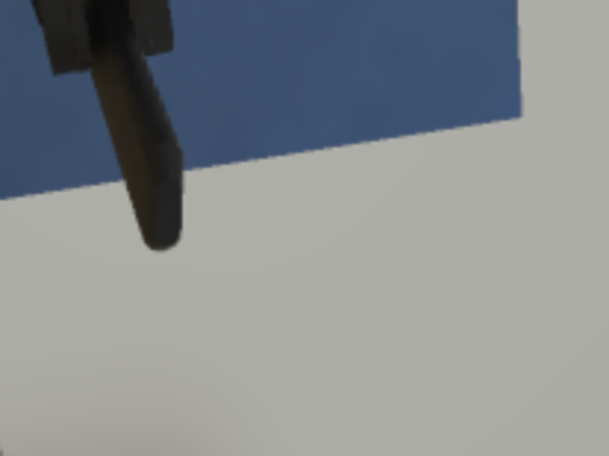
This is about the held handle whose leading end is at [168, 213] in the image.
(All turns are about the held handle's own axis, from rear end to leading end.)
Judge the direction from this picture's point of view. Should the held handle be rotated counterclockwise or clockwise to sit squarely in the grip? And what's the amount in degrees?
counterclockwise, 10°
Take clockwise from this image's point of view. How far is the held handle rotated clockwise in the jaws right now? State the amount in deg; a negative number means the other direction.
10
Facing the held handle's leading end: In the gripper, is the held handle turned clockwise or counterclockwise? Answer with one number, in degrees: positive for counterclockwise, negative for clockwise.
-10
